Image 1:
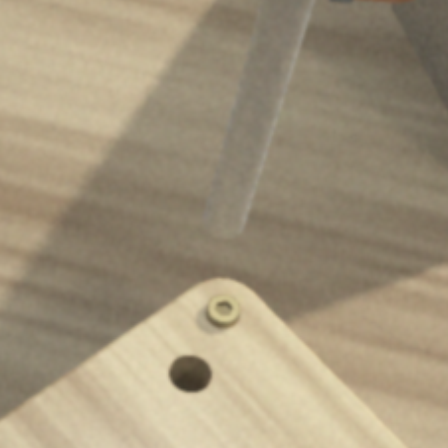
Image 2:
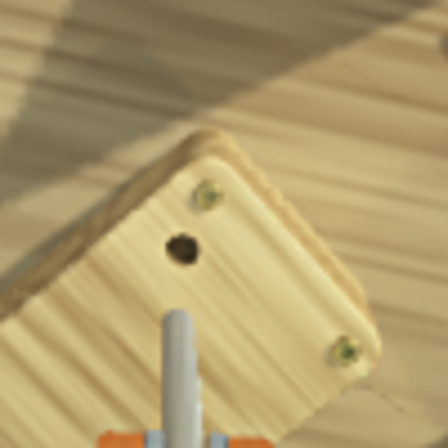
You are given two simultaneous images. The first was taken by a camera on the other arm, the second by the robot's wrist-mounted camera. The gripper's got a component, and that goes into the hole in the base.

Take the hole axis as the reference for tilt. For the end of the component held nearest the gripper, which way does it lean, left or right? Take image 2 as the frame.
right
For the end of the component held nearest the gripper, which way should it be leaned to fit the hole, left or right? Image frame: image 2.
left
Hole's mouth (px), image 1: [190, 373]
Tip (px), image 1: [222, 223]
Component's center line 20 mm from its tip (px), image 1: [256, 107]
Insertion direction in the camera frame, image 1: [0.01, 0.50, 0.87]
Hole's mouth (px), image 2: [182, 250]
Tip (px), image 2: [176, 323]
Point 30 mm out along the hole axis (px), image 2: [177, 311]
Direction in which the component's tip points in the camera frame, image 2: [-0.03, -0.24, 0.97]
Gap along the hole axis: 34.3 mm
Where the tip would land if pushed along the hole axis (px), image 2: [182, 252]
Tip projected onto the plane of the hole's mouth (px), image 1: [190, 375]
